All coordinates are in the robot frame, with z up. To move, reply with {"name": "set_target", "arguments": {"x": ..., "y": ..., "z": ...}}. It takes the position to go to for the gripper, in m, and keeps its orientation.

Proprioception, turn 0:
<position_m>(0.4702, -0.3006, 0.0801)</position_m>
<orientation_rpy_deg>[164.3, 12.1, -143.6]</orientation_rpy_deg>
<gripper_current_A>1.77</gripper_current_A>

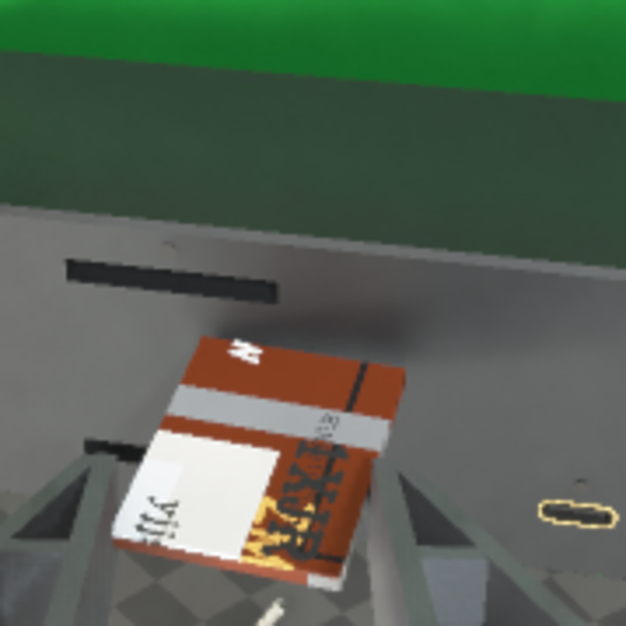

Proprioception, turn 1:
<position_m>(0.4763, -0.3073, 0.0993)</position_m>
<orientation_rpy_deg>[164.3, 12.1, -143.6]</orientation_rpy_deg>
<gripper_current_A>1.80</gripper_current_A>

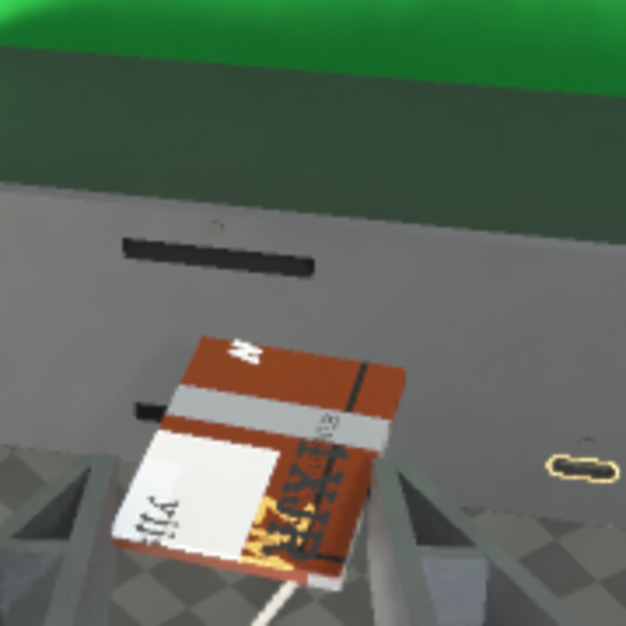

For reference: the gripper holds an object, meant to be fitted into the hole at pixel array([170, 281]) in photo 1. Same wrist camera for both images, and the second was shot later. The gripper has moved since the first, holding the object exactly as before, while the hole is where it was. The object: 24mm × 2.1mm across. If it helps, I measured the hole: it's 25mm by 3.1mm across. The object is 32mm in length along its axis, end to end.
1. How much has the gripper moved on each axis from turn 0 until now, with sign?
(0.0061, -0.0067, 0.0192)
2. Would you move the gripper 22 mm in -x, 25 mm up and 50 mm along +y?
{"name": "set_target", "arguments": {"x": 0.4543, "y": -0.2573, "z": 0.1243}}
